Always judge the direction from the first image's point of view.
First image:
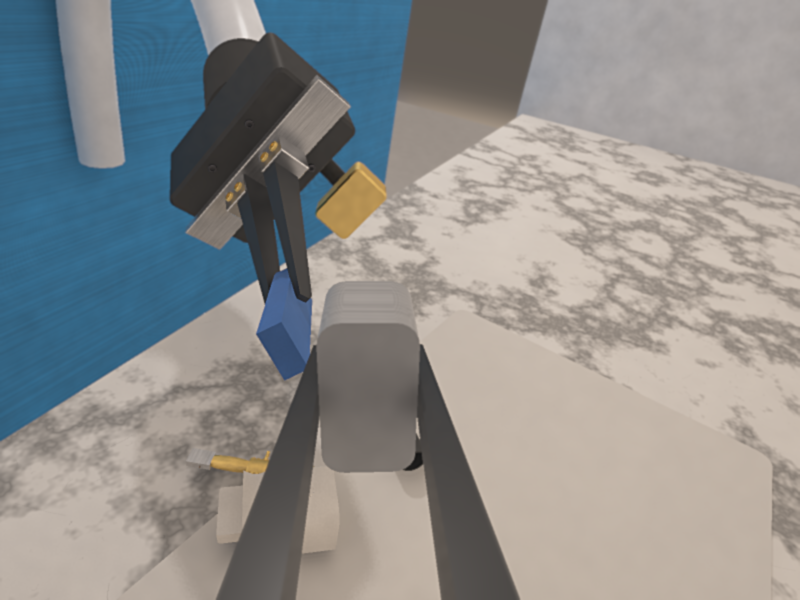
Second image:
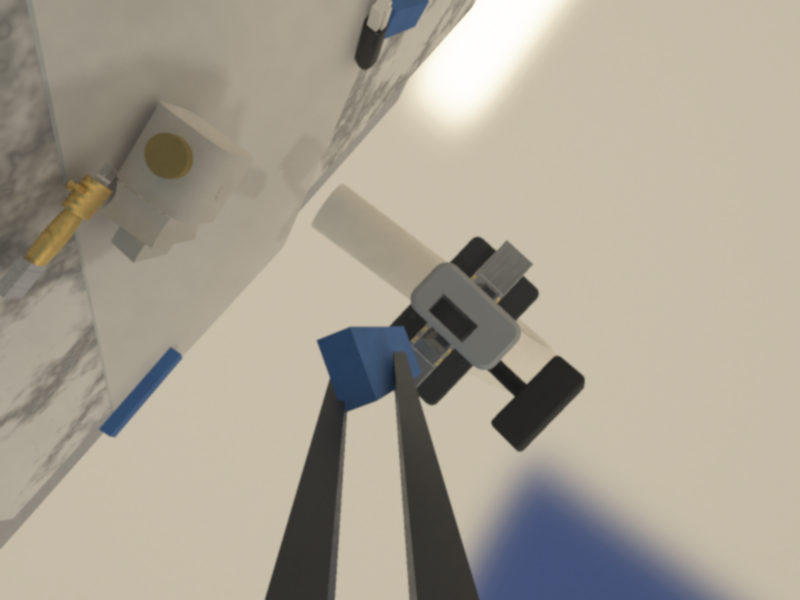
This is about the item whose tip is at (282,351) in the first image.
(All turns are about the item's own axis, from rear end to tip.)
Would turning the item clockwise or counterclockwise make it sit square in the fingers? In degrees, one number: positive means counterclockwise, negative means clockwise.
+21
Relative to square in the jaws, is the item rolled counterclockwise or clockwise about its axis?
clockwise
